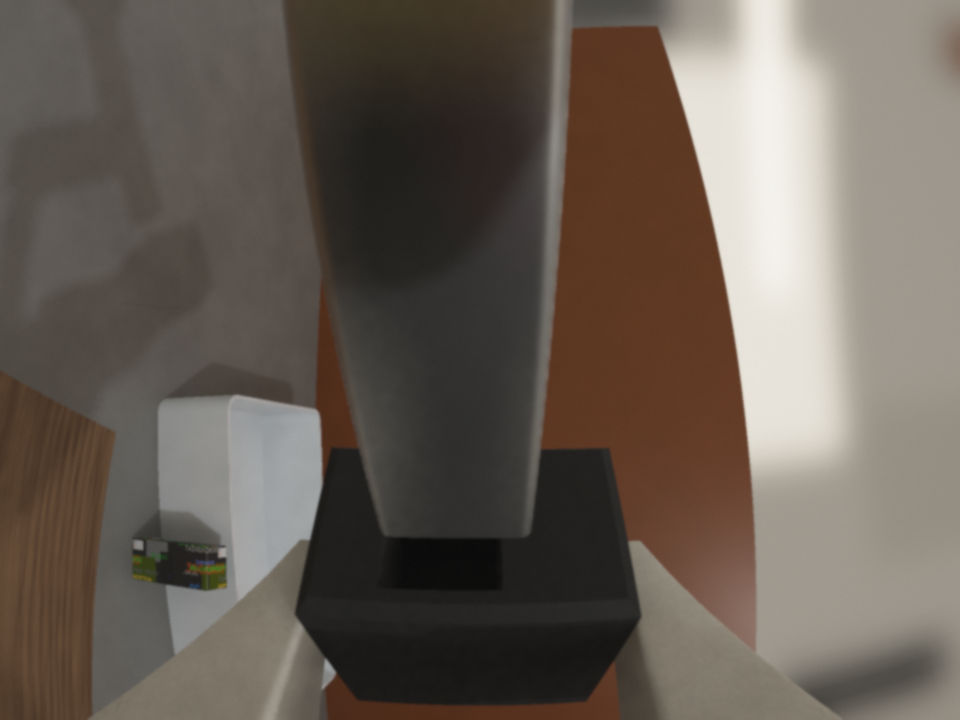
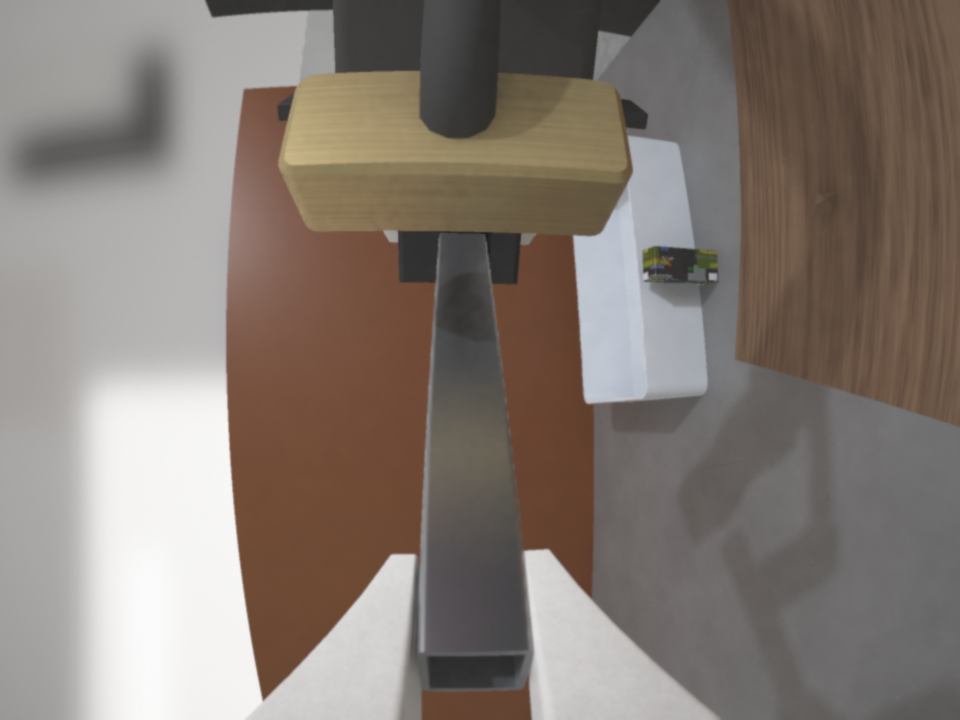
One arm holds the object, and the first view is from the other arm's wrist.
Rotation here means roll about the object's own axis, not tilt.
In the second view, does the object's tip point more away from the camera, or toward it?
Away
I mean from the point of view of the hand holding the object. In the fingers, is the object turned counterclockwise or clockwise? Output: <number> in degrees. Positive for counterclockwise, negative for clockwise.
-4
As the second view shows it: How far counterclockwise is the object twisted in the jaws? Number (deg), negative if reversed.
-4
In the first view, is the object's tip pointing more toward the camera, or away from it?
Away
